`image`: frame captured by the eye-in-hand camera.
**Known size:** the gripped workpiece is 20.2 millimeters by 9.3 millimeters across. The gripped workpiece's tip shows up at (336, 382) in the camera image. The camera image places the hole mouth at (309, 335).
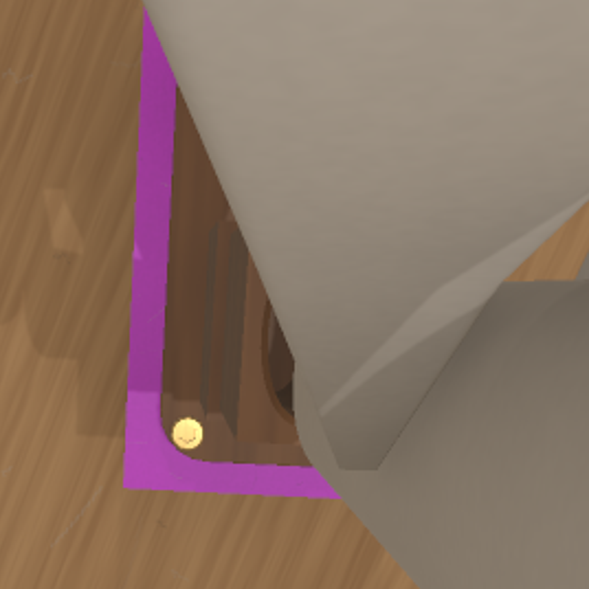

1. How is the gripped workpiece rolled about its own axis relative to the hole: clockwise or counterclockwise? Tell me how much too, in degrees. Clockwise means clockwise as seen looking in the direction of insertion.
Counterclockwise, 1 degree
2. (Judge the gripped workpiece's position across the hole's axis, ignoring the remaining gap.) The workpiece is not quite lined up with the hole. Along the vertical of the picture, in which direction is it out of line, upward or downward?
Downward
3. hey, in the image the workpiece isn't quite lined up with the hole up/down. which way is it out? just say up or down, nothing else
down
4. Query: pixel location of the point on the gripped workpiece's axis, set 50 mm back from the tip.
(438, 435)
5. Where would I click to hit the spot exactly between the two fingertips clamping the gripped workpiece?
(443, 439)
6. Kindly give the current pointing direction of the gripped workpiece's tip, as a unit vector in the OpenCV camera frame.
[0.01, -0.24, 0.97]
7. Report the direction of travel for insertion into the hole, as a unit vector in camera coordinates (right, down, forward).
[0.01, -0.24, 0.97]
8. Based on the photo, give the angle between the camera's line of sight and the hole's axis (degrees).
7 degrees
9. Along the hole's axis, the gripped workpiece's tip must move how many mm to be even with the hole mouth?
Can't tell exactly when looking along the axis: about 10 to 27 mm. A side view would settle it.
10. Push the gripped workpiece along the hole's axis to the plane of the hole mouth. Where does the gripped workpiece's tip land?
(310, 368)
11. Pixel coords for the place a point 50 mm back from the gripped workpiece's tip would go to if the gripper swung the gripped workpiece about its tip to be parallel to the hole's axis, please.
(438, 435)
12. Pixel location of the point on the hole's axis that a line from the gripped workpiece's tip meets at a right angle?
(334, 343)
